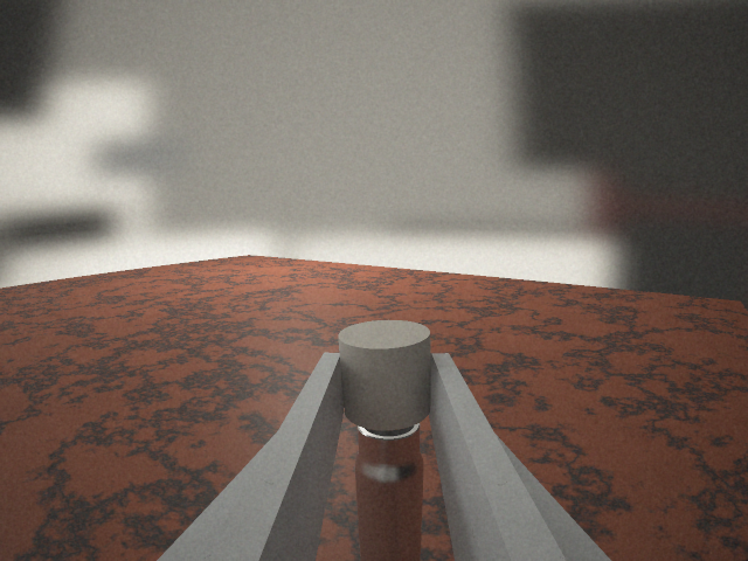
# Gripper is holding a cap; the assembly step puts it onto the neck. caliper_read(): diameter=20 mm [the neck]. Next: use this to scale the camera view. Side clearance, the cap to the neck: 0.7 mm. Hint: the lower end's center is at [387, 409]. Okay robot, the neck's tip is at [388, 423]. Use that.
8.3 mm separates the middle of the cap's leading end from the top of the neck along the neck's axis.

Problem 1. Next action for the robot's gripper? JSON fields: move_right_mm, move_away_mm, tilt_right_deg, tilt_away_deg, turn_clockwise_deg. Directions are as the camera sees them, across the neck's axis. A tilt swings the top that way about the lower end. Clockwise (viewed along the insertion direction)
{"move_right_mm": 0.4, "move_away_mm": 5.9, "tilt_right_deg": 2, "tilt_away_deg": 2, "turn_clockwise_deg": 0}
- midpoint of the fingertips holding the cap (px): [386, 377]
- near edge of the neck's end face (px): [389, 439]
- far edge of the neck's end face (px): [388, 410]
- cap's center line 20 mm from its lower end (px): [384, 347]
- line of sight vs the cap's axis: 62°
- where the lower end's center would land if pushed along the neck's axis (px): [387, 432]
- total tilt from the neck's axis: 3°
